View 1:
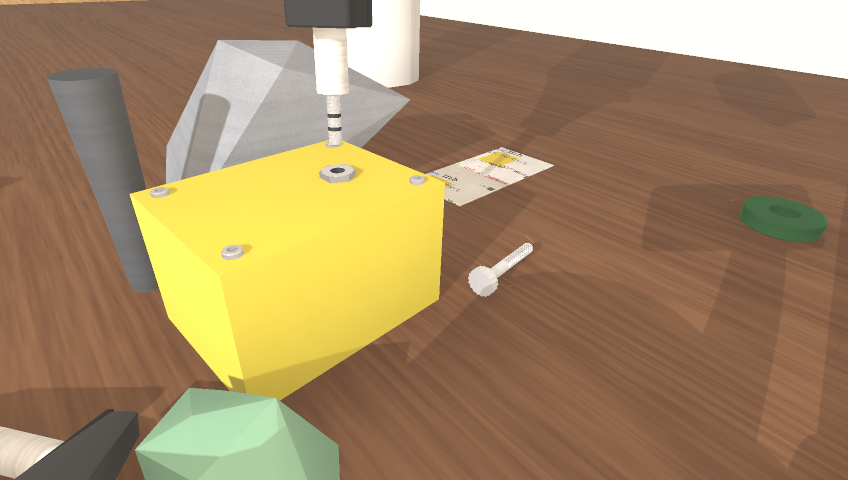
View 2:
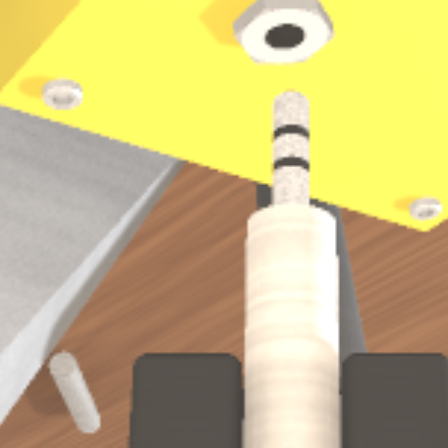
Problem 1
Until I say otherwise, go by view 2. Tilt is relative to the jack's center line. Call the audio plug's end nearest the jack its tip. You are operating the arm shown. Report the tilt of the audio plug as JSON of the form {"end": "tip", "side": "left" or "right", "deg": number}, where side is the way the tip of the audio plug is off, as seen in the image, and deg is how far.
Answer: {"end": "tip", "side": "right", "deg": 6}

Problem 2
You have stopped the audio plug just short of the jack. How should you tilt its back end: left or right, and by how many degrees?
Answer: Right, 6°

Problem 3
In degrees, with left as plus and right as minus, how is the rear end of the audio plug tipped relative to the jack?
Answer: +6°
